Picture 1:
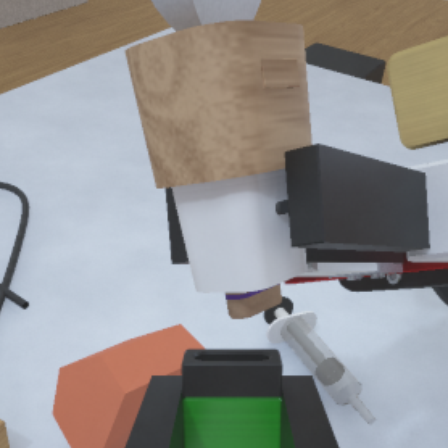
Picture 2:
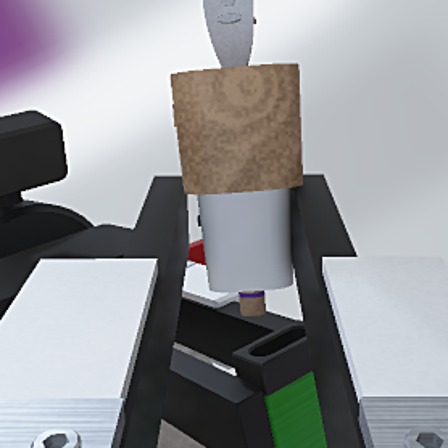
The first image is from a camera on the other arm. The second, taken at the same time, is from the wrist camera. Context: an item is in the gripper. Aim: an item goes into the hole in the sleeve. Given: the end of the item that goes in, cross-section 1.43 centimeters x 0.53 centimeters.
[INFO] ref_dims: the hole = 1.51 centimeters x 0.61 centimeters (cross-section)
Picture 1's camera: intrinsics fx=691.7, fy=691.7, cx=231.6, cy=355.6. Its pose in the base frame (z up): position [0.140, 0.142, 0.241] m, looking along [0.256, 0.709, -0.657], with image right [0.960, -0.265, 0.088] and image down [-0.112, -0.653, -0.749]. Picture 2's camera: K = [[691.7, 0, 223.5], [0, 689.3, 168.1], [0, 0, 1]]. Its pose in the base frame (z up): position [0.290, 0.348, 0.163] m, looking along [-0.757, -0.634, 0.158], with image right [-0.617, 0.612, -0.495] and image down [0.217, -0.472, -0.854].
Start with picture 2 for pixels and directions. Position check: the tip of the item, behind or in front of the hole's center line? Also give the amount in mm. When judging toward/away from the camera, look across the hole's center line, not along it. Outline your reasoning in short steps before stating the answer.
Picture 2: tip at (253, 307), hole at (280, 340)
Picture 1: tip at (256, 309), hole at (232, 355)
Let g be the gap along the axis, d the offset away from picture 2's camera, and s the offset to the right in picture 2
s ≈ -4.2 mm
In picture 2 it looks 7.9 mm out along the axis: 0.92 g + 0.4 d + 0.01 s = 7.9
In picture 1 it looks 9.2 mm out along the axis: 0.96 g - 0.23 d + 0.16 s = 9.2
Solving: g = 9.7 mm, d = -2.4 mm
So: In front, 2.4 mm
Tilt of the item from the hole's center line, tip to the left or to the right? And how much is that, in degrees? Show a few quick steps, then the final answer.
Tip at (253, 307)
50 mm back along its center line: (235, 72)
If it were straight, that would be at (203, 76)
The difference has a component of 31.6 px to the right
At about 4.88 px/mm, that's 31.6 / 4.88 = 6.5 mm
Its rear end leans asin(6.5 / 50) = 7° that way, so its tip points to the left
So: Left, 7°
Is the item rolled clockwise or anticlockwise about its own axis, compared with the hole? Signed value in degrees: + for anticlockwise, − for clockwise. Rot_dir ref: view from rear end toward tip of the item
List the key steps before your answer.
Across its tip, its midline runs from (241, 307) to (265, 306)
Matched to the hole, that would run from (246, 305) to (260, 309)
So it's rolled about 53° anticlockwise
So: 53
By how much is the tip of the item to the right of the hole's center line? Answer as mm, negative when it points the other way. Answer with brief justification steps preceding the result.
Tip at (253, 307), hole at (280, 340)
Gap along the axis ≈ 9.7 mm
Pushed straight in, it lands at (262, 348)
Its miss has a component of 19.4 px to the left
Scale that way ≈ 4.61 px/mm
Offset = 19.4 / 4.61 = 4.2 mm
So: -4.2
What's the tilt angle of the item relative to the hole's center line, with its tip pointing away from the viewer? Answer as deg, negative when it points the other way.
-5
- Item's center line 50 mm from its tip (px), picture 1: (215, 39)
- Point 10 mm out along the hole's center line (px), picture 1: (232, 307)
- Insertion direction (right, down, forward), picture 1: [0.00, 0.96, 0.28]
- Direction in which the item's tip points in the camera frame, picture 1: [0.16, 0.95, 0.28]
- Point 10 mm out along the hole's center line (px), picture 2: (271, 297)
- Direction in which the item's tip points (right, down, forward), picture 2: [0.08, 0.99, 0.07]
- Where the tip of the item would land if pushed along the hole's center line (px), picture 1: (255, 356)
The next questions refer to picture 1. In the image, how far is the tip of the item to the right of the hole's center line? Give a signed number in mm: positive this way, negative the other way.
4.9
